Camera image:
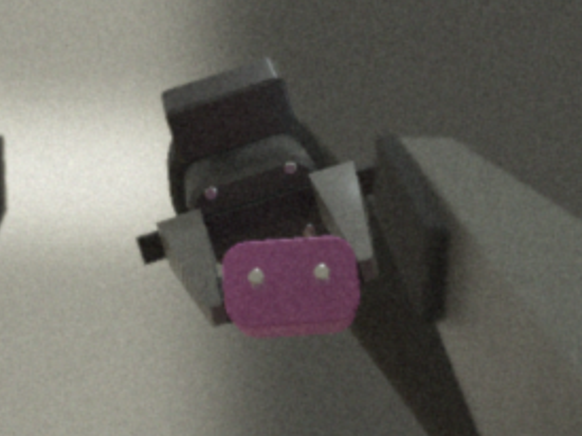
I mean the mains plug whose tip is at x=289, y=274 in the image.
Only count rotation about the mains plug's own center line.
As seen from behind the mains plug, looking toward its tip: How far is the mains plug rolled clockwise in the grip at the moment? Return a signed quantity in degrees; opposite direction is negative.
-13

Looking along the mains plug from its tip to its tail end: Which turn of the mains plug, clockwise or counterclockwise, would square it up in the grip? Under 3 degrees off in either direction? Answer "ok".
Counterclockwise

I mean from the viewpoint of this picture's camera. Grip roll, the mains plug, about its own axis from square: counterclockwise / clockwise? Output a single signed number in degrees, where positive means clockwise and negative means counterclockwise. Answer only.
13

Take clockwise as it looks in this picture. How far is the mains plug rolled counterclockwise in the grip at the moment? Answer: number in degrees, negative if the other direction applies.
-13

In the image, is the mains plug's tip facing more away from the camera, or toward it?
Toward
